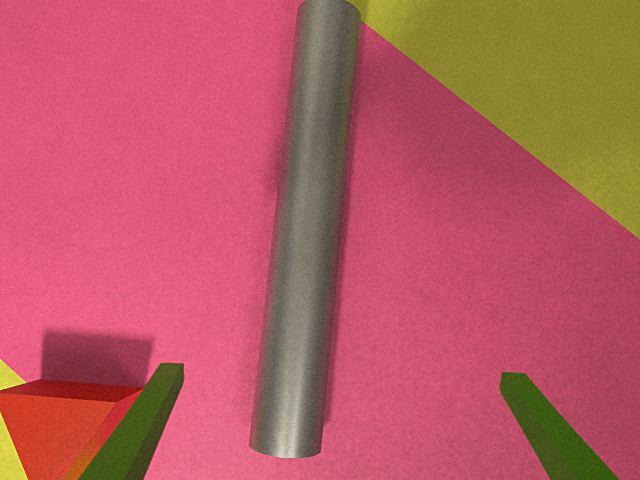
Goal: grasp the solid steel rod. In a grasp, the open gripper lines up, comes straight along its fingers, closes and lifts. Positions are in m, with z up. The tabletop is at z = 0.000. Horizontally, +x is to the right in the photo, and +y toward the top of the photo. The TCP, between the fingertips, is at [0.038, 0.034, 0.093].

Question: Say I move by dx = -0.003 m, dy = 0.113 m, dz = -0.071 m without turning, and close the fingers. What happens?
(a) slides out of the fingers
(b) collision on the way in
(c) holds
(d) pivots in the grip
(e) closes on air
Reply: a

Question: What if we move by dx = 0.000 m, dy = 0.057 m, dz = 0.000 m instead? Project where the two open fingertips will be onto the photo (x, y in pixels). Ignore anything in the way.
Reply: [191, 156] and [490, 167]

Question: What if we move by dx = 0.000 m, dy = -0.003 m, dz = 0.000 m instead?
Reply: [183, 384] and [501, 393]

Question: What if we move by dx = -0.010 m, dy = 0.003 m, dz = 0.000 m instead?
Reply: [146, 358] and [463, 366]
